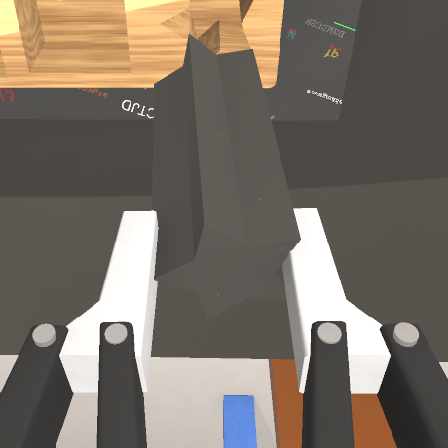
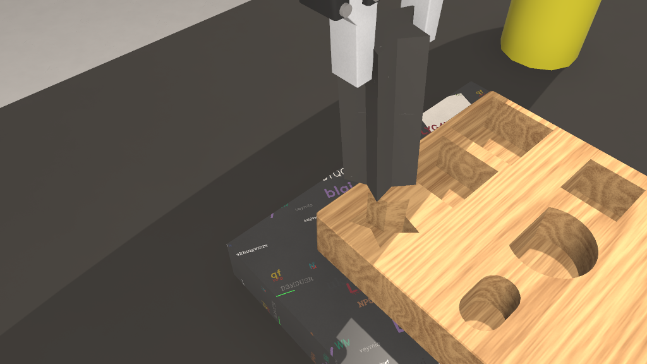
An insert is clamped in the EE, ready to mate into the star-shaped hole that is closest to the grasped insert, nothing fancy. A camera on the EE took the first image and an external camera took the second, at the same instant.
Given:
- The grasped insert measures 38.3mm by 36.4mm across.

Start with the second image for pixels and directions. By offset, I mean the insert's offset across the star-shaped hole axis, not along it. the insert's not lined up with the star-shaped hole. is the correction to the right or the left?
to the right
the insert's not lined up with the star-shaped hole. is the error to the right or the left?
to the left
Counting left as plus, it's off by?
5 mm
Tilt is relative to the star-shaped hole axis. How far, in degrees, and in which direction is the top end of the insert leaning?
4° to the left
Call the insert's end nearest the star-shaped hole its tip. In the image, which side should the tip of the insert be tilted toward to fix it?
Left
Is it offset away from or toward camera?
Away
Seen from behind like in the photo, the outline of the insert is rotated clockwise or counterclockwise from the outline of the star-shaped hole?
counterclockwise
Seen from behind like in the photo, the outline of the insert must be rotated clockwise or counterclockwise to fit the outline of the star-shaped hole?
clockwise
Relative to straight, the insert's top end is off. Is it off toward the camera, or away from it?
toward
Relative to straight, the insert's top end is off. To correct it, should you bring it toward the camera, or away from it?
away
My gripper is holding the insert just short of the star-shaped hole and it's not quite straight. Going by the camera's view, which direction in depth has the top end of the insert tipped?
Toward the camera
